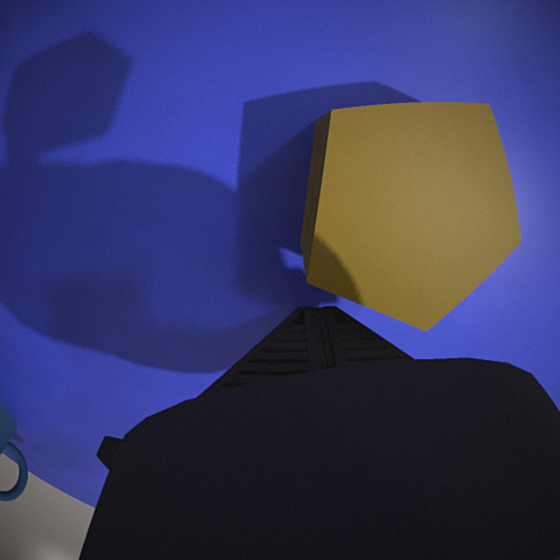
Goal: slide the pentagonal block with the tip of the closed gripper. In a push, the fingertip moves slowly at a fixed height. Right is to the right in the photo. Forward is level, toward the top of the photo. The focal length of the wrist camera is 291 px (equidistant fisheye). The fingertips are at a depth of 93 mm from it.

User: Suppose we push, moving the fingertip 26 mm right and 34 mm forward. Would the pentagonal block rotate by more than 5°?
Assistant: Yes

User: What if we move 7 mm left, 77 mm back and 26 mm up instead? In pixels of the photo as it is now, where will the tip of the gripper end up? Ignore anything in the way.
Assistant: (289, 491)
